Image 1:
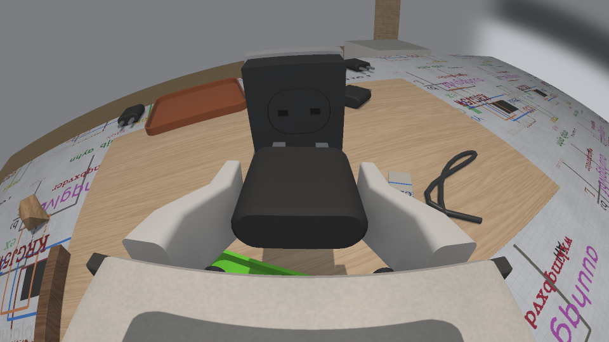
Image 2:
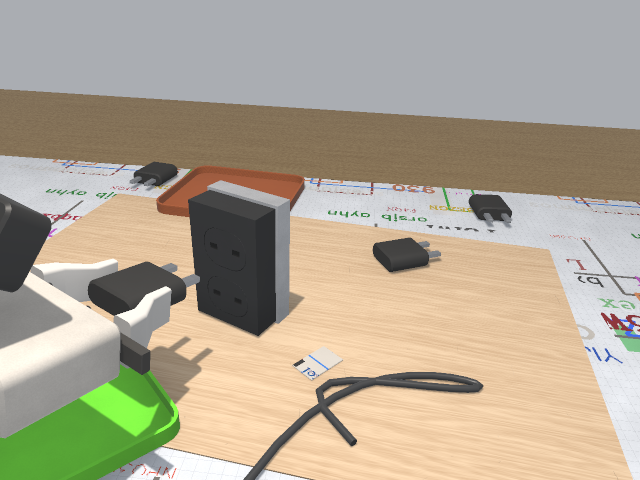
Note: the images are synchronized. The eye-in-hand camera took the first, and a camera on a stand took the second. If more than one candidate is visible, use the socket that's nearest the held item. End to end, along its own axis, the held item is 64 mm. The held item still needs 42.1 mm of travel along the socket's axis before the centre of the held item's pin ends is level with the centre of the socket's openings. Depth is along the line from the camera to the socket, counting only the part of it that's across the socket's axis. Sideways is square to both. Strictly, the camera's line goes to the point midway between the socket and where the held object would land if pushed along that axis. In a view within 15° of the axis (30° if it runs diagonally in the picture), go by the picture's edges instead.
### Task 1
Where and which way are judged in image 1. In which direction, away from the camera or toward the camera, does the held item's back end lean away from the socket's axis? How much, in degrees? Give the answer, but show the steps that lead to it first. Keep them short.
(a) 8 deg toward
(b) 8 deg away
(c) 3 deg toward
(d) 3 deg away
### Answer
Tip at (300, 145)
50 mm back along its center line: (299, 206)
If it were straight, that would be at (304, 220)
The difference has a component of 13.1 px toward the camera
At about 1.81 px/mm, that's 13.1 / 1.81 = 7.2 mm
Its back end leans asin(7.2 / 50) = 8° that way, so its tip points away from the camera
=> a

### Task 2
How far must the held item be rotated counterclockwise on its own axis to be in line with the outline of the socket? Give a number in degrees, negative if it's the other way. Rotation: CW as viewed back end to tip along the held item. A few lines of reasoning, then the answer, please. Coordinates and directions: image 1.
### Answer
Across its tip, its midline runs from (273, 145) to (327, 146)
Matched to the socket, that would run from (273, 146) to (327, 144)
So it's rolled about 4° clockwise
=> 4

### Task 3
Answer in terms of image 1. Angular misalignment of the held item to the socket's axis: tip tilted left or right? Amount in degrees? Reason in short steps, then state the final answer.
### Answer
Tip at (300, 145)
50 mm back along its center line: (299, 206)
If it were straight, that would be at (304, 220)
The difference has a component of 3.7 px left
At about 2.77 px/mm, that's 3.7 / 2.77 = 1.3 mm
Its back end leans asin(1.3 / 50) = 1° that way, so its tip points right
=> Right, 1 deg

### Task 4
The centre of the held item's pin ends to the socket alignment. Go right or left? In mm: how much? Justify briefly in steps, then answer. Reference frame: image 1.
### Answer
Tip at (300, 145), socket at (299, 112)
Gap along the axis ≈ 42.1 mm
Pushed straight in, it lands at (298, 111)
Its miss has a component of 0.0 px left
Scale that way ≈ 1.5 px/mm
Offset = 0.0 / 1.5 = 0.0 mm
=> 0.0 mm

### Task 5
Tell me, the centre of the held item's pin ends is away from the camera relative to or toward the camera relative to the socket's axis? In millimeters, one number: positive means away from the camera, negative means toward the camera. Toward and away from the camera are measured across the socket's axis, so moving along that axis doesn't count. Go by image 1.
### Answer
-0.9
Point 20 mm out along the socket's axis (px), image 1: (299, 126)
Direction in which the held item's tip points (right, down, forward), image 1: [-0.02, -0.53, 0.85]
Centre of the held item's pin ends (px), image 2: (185, 272)
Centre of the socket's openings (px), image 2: (224, 249)
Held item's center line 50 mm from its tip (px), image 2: (127, 295)
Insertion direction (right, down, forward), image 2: [0.51, -0.38, 0.77]
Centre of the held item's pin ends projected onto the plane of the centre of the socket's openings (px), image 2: (224, 248)
